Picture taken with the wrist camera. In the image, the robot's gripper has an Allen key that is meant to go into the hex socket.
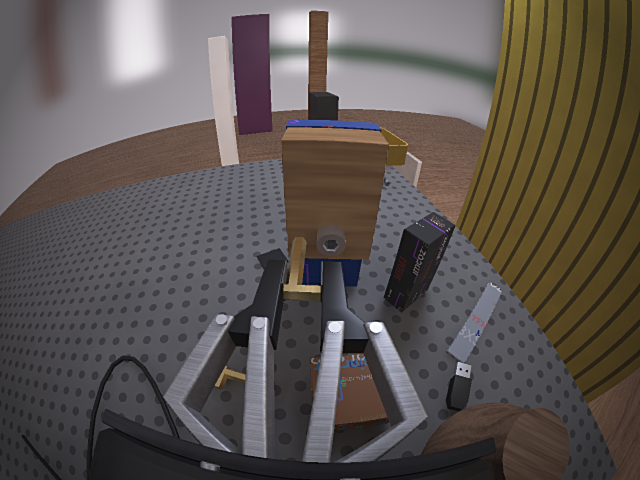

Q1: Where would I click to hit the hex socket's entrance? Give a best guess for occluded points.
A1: (331, 245)
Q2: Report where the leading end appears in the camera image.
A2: (299, 240)
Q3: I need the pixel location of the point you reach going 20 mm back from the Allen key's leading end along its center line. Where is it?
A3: (296, 267)
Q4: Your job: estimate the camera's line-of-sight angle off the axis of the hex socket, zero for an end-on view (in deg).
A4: 41
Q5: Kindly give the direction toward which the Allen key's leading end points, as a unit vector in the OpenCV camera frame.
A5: [0.03, -0.65, 0.76]
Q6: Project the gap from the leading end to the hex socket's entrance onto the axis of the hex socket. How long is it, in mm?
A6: 3 mm
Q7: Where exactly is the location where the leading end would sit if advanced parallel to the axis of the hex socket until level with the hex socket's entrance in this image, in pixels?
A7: (300, 238)
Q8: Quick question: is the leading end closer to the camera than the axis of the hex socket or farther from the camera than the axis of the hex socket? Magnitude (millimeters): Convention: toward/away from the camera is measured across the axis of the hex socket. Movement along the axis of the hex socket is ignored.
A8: 5 mm closer
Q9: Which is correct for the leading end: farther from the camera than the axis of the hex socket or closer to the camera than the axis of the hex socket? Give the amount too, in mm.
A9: 5 mm closer
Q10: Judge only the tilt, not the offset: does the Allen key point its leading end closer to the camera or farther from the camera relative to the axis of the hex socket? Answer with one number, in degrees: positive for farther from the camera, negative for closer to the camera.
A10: -1
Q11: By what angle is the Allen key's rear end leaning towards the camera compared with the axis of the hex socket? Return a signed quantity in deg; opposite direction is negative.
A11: -1
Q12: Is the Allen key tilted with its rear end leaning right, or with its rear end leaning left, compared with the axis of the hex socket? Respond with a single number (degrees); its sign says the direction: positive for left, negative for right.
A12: 1
